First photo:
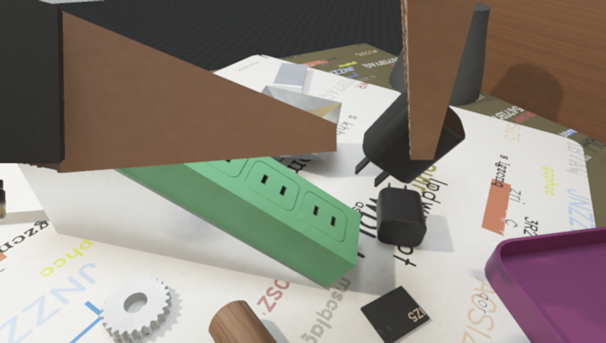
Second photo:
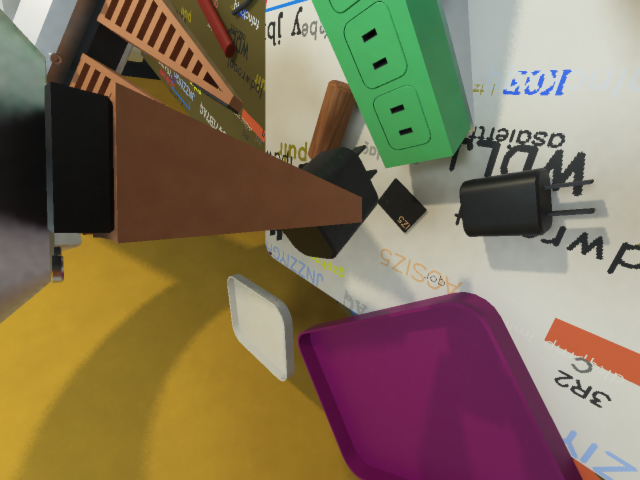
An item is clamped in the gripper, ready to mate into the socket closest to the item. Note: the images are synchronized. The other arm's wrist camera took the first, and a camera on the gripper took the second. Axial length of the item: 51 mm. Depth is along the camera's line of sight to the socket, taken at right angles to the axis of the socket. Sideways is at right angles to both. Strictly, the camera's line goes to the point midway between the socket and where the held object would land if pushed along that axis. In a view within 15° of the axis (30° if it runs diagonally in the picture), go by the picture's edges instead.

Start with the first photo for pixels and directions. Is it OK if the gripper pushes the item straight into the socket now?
Yes. It's lined up and straight, so guide it straight in.
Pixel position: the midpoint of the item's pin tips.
(365, 177)
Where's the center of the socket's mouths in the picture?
(324, 215)
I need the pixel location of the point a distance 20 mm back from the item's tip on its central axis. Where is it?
(390, 153)
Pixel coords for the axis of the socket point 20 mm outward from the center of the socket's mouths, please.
(344, 197)
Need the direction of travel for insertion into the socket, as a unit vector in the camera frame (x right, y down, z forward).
[-0.52, 0.61, 0.60]
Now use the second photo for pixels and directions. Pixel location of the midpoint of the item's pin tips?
(366, 159)
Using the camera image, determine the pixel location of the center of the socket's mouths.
(401, 120)
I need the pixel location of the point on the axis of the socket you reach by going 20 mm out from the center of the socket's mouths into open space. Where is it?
(384, 139)
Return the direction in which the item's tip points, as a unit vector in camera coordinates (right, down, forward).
[0.58, -0.67, 0.47]
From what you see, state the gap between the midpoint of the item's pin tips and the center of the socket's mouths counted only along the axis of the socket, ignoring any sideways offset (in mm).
38.5 mm
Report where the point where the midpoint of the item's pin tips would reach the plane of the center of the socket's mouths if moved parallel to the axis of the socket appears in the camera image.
(401, 120)
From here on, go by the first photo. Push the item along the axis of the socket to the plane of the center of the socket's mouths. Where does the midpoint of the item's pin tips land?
(324, 215)
